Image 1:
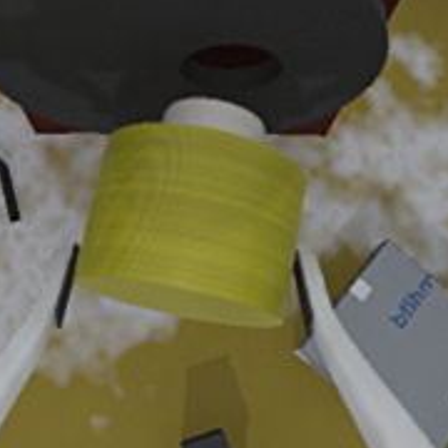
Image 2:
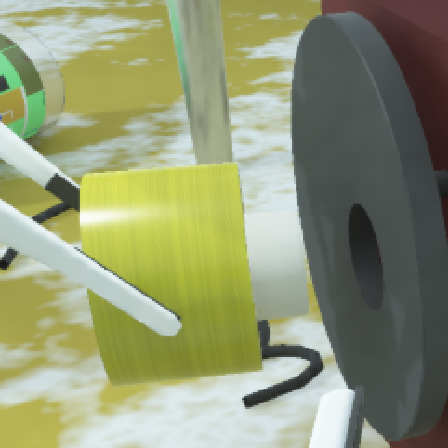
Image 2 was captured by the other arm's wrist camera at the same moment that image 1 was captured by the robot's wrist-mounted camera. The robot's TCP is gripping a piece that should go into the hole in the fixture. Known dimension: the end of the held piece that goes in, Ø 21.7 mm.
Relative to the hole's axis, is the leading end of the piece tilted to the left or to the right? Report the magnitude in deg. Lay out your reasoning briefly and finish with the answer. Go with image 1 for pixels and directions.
Leading end at (215, 120)
30 mm back along its center line: (187, 256)
If it were straight, that would be at (216, 259)
The difference has a component of 29.2 px to the left
At about 4.99 px/mm, that's 29.2 / 4.99 = 5.9 mm
Its rear end leans asin(5.9 / 30) = 11° that way, so its leading end points to the right
Answer: right, 11°
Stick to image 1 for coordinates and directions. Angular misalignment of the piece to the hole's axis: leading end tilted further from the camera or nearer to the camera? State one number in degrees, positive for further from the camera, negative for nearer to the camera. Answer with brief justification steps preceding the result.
If it were straight, the piece would be seen about 67° from end-on
It's seen about 67° from end-on
Its rear end leans 67 - 67 = 0°
Answer: 0
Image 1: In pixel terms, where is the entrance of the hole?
(231, 69)
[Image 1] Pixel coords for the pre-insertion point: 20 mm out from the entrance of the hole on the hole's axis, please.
(232, 154)
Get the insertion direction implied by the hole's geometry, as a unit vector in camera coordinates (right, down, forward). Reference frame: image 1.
[0.00, -0.98, 0.20]
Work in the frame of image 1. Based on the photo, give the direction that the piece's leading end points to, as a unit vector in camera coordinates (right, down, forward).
[0.19, -0.96, 0.20]
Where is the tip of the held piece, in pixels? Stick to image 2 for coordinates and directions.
(302, 262)
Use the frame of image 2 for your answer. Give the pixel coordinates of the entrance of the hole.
(365, 257)
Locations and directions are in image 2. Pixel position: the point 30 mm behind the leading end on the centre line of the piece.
(152, 277)
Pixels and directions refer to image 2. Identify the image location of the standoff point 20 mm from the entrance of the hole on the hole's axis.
(270, 274)
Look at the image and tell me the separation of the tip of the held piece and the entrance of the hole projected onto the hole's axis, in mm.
12.4 mm
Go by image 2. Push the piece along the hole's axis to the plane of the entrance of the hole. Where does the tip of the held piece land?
(360, 252)
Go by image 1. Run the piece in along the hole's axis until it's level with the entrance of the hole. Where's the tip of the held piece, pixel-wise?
(215, 69)
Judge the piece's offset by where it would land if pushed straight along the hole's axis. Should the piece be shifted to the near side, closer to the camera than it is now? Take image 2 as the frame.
Yes
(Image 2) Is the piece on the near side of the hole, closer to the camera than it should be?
No
